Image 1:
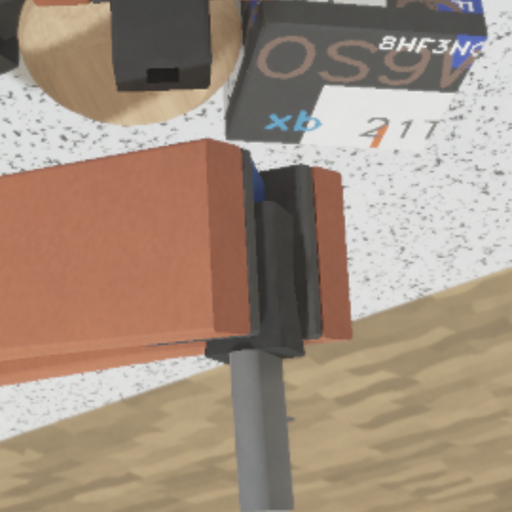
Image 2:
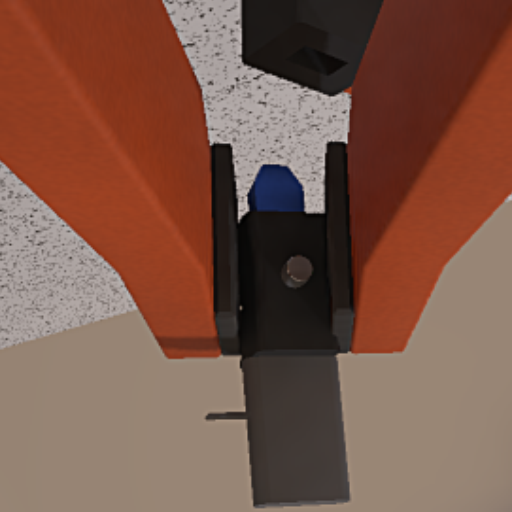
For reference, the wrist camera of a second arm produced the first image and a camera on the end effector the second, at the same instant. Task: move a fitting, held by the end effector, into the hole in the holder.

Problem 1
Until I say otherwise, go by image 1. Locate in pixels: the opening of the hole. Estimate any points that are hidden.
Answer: (163, 75)
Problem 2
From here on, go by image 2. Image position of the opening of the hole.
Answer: (317, 61)
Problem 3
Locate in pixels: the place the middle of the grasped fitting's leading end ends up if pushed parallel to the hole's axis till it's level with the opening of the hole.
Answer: (270, 90)
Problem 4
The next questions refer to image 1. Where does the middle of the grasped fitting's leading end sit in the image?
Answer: (240, 155)
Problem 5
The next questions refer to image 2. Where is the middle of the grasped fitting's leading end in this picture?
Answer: (273, 167)
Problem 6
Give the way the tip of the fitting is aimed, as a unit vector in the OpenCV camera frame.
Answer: [-0.10, -0.98, 0.16]
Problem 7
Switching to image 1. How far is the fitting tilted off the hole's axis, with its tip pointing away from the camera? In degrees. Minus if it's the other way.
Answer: 5
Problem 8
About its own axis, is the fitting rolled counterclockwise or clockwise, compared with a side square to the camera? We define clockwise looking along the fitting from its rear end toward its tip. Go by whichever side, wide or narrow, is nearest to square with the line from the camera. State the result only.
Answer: counterclockwise
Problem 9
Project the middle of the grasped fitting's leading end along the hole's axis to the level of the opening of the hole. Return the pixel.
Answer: (236, 73)
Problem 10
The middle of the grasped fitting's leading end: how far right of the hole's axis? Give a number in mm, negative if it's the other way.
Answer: 8.6
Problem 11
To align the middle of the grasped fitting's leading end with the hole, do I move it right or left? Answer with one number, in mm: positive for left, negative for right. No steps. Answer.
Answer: 8.6
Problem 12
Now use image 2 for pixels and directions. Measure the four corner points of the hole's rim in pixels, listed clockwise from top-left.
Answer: (284, 59), (305, 45), (349, 62), (328, 76)
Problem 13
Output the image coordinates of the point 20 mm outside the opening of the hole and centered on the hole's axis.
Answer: (323, 223)
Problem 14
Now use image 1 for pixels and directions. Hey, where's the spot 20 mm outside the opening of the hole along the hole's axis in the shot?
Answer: (170, 244)
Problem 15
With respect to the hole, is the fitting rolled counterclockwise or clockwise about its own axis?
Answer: counterclockwise
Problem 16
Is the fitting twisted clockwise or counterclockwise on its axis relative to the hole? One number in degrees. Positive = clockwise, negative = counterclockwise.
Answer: -20
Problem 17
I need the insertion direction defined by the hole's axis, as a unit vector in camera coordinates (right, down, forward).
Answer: [-0.06, -0.97, 0.22]
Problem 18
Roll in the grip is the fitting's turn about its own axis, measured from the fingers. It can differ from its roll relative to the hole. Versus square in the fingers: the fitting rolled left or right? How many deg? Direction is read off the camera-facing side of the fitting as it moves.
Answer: 17° right
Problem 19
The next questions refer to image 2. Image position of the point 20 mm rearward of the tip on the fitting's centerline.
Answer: (287, 331)
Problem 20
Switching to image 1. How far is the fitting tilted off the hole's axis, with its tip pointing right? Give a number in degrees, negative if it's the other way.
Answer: -1
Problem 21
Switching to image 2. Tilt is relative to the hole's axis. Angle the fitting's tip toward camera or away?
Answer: away
